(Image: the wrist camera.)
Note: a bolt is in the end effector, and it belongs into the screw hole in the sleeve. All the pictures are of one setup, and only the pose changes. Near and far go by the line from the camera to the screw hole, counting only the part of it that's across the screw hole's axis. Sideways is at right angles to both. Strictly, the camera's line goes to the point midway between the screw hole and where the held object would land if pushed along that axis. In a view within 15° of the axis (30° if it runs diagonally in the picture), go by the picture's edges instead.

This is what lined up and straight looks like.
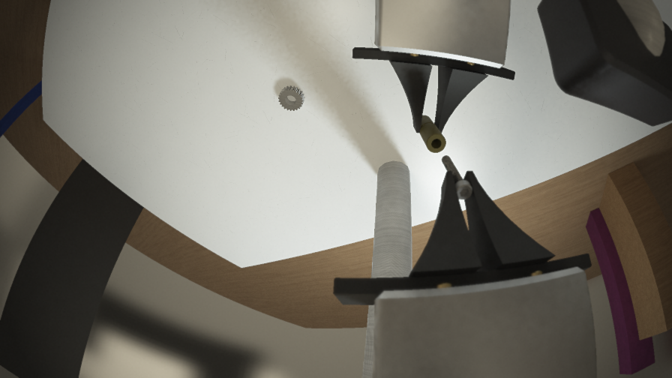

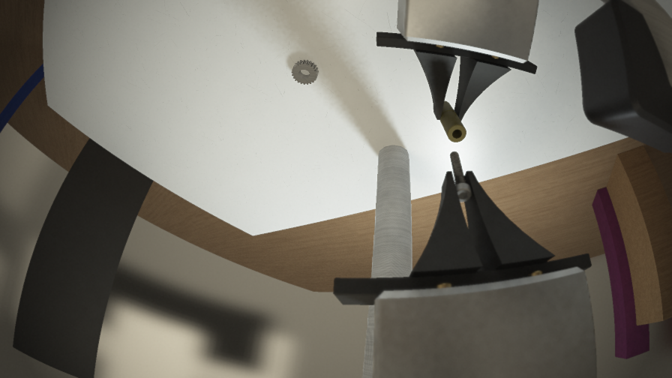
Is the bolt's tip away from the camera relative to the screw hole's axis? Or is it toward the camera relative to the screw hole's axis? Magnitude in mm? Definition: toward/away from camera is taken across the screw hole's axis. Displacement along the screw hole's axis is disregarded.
toward, 5.4 mm

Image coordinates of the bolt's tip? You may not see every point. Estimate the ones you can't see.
(454, 154)

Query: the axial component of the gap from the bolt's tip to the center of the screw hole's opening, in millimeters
25.3 mm

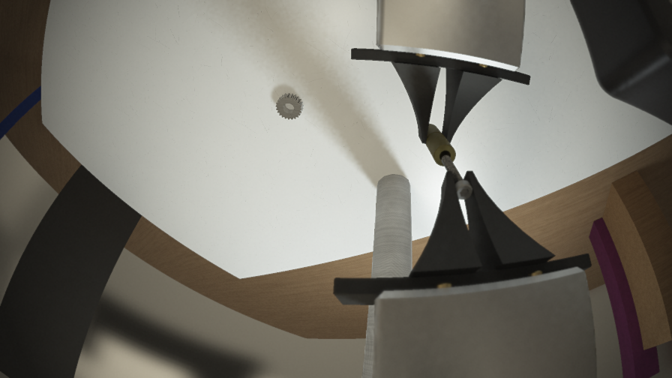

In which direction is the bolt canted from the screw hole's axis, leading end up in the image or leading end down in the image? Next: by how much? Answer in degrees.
up, 2°

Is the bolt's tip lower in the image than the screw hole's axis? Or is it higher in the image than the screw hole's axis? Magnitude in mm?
lower, 1.2 mm

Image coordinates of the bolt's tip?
(445, 159)

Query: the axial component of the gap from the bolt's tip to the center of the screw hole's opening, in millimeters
1.7 mm

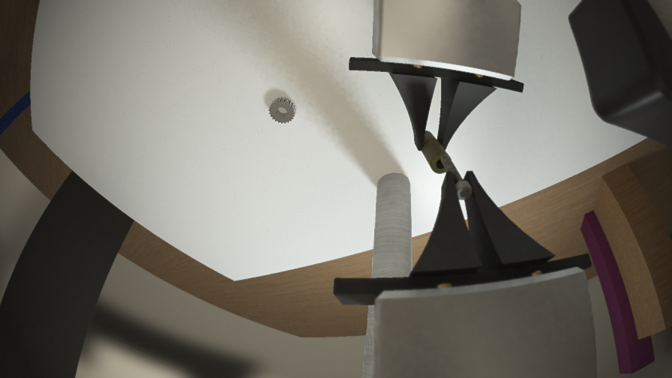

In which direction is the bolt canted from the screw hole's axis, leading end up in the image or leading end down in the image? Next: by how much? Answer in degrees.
up, 3°

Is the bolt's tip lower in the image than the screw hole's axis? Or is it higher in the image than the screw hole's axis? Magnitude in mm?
higher, 5.1 mm

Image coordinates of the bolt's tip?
(445, 158)

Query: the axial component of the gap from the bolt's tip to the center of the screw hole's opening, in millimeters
4.1 mm

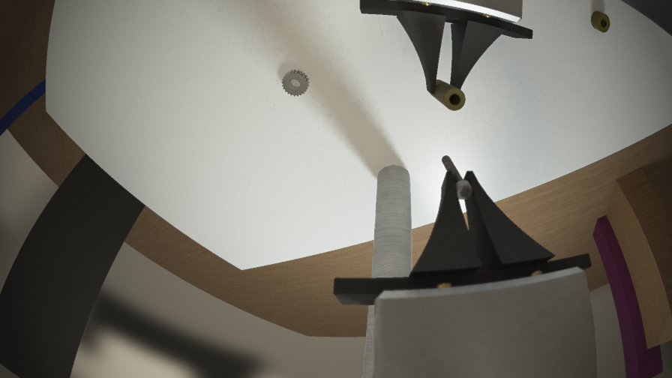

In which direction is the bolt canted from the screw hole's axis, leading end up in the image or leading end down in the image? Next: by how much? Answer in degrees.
up, 2°

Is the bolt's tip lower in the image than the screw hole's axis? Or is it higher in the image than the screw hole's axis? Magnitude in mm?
lower, 29.7 mm

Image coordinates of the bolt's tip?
(445, 159)

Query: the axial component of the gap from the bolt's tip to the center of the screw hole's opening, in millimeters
10.6 mm

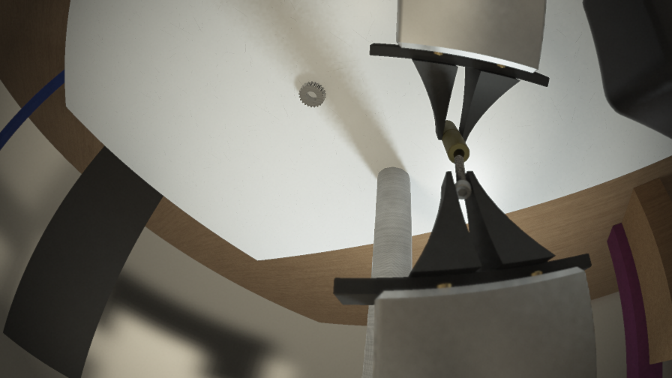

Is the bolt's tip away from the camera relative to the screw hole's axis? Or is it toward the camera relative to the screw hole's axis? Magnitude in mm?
away, 1.1 mm

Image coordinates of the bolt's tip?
(458, 159)

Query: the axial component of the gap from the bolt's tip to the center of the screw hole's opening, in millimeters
2.9 mm

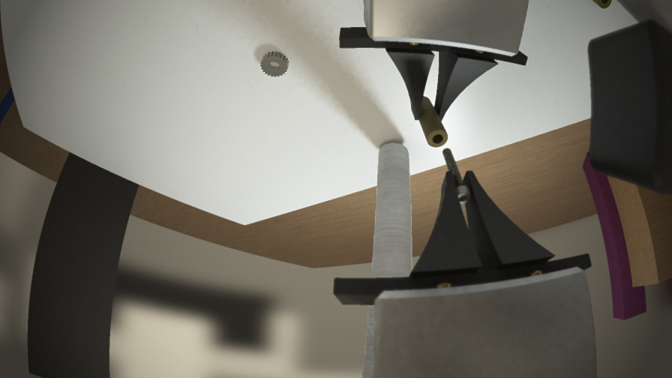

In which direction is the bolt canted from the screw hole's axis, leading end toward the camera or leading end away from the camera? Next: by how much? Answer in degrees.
away, 1°

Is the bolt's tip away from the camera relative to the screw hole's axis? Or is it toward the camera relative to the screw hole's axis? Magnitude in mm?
toward, 0.1 mm

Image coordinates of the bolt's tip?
(446, 151)

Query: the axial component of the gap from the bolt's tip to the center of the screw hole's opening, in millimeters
11.9 mm

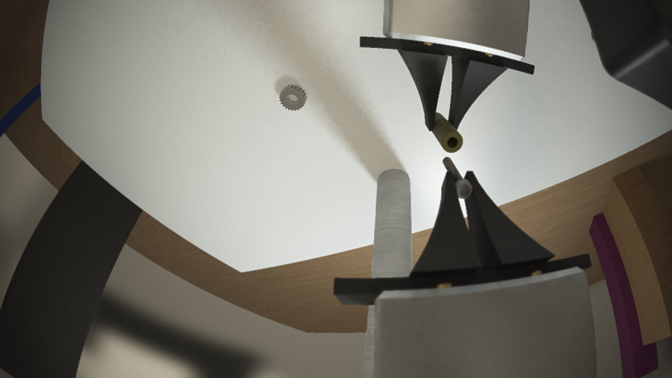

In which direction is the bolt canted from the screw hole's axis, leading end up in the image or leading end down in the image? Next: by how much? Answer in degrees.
down, 1°

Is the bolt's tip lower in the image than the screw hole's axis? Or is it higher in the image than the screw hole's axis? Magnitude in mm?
lower, 8.2 mm

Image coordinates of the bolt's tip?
(446, 160)

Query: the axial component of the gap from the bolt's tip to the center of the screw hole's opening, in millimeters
5.9 mm
